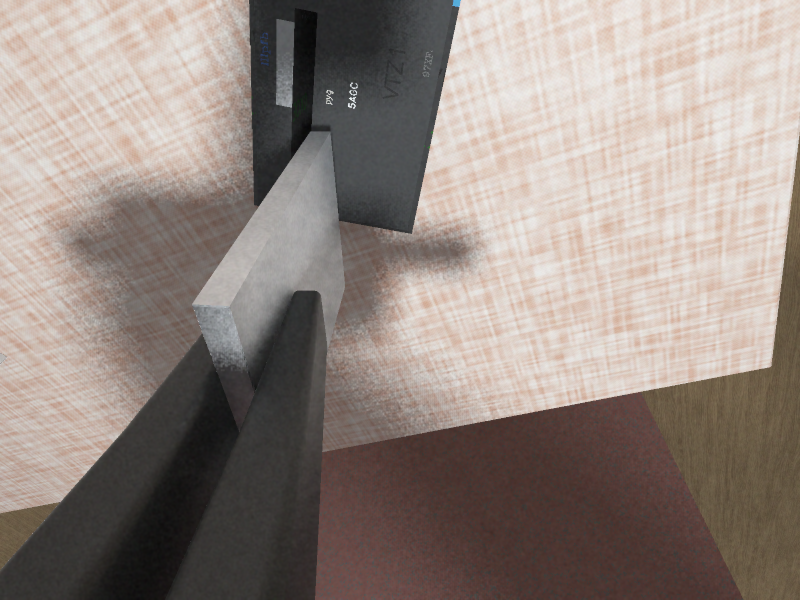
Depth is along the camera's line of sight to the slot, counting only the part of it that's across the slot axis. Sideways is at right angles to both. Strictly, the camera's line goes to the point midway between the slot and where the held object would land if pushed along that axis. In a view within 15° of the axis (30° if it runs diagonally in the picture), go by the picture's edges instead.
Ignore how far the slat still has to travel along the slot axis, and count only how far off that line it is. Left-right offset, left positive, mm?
-22 mm

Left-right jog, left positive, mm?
22 mm

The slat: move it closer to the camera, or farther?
Closer

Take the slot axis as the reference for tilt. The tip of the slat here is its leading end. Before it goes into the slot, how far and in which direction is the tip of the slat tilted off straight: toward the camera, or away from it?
2° toward the camera

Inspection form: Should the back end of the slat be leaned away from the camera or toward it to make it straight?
The back end should be leaned 2° toward the camera.

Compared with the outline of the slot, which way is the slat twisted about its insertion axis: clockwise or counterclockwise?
It's twisted counterclockwise.

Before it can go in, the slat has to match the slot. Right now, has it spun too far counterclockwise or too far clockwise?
counterclockwise
